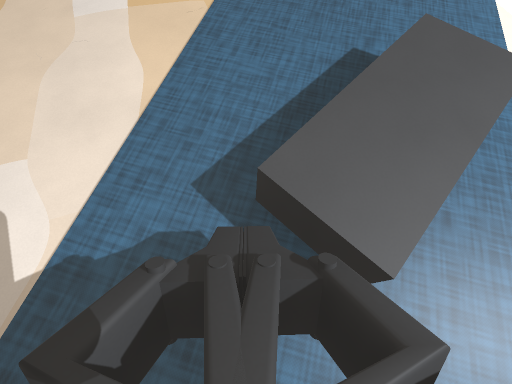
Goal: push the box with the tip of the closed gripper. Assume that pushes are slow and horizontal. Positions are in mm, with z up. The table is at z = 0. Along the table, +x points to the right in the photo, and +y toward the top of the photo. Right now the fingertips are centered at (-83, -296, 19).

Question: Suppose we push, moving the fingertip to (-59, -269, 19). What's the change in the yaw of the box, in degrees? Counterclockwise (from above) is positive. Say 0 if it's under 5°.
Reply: 0

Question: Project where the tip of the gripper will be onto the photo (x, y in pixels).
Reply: (304, 181)
